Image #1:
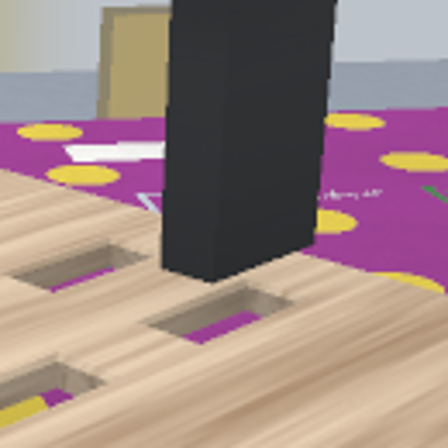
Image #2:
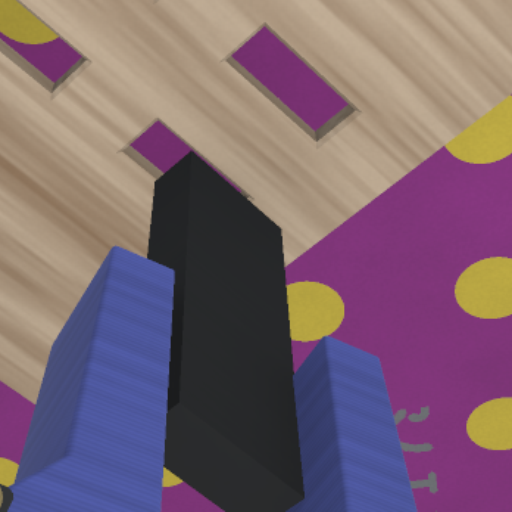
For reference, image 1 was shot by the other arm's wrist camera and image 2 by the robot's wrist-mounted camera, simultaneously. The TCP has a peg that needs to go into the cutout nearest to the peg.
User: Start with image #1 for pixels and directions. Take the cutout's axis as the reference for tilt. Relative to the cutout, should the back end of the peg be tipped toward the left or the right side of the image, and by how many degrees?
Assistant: Toward the right side, 2 degrees
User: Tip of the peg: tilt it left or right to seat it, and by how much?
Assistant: Left by 2°
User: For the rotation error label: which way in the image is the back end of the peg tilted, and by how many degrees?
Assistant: Left, 2°
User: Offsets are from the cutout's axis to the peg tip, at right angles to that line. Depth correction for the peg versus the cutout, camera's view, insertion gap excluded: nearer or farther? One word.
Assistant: nearer
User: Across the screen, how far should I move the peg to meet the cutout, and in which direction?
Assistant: 1.1 mm to the left
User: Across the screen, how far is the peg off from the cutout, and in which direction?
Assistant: 1.1 mm to the right
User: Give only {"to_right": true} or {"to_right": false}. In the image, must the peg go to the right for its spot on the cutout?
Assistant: {"to_right": false}
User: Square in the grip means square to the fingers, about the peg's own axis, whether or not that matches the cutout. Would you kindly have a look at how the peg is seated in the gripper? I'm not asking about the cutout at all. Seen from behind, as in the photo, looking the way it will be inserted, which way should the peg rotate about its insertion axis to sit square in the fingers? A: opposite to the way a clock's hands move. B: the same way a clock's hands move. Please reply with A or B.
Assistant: A
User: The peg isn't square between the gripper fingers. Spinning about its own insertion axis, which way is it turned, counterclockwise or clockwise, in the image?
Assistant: clockwise
